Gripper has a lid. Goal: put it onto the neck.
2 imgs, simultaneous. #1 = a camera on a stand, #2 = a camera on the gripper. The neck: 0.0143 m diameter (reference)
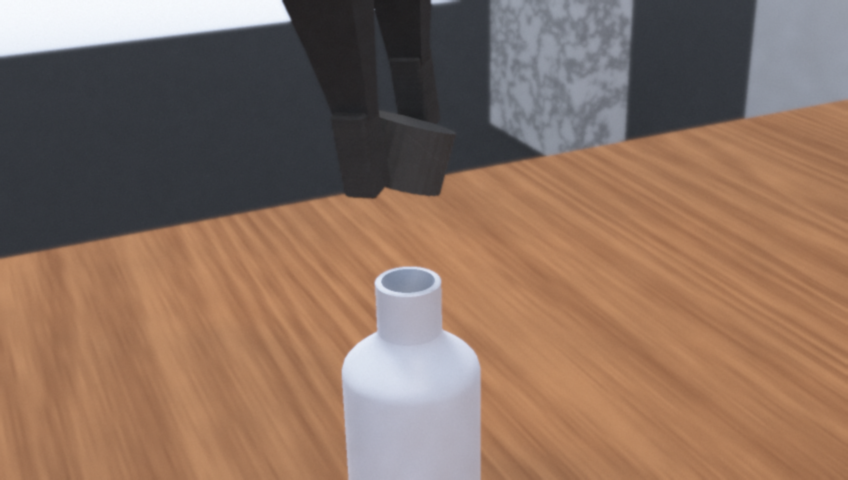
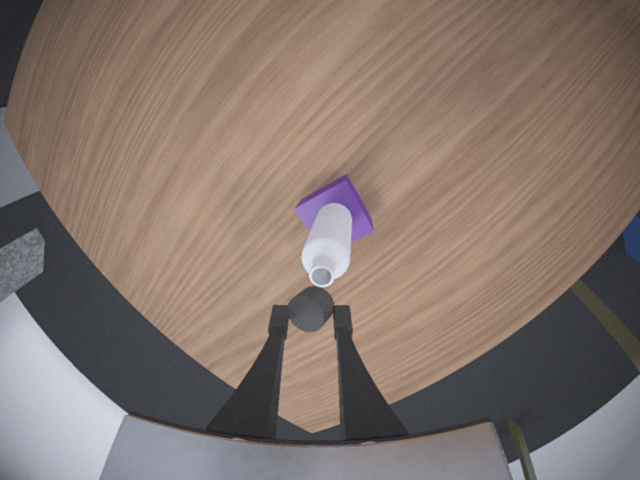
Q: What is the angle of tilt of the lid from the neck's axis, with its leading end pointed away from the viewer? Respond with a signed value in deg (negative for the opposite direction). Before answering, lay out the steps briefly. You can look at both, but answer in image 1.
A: If it were straight, the lid would be seen about 69° from end-on
It's seen about 81° from end-on
Its back end leans 81 - 69 = 12° away from the viewer, so its leading end points toward the viewer
Answer: -12
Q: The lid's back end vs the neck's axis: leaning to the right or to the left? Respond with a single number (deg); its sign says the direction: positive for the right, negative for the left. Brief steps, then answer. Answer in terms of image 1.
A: Leading end at [395, 182]
10 mm back along its center line: [406, 136]
If it were straight, that would be at [393, 137]
The difference has a component of 13.4 px to the right
At about 4.87 px/mm, that's 13.4 / 4.87 = 2.8 mm
Its back end leans asin(2.8 / 10) = 16° that way, so its leading end points to the left
Answer: 16
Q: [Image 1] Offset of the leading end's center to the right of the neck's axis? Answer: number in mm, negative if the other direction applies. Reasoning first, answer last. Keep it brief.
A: Leading end at [395, 182], neck at [408, 280]
Gap along the axis ≈ 22.6 mm
Pushed straight on, it lands at [398, 279]
Its miss has a component of 9.3 px to the left
Scale that way ≈ 4.62 px/mm
Offset = 9.3 / 4.62 = 2.0 mm
Answer: -2.0
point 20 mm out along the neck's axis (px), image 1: [405, 194]
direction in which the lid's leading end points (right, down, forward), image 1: [-0.25, 0.95, 0.20]
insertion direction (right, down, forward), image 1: [0.02, 0.91, 0.41]
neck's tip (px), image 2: [321, 276]
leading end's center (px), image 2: [316, 303]
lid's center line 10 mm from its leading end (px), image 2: [307, 311]
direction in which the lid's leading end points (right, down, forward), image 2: [0.41, -0.20, 0.89]
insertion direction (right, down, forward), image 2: [0.12, -0.40, 0.91]
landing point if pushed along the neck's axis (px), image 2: [322, 279]
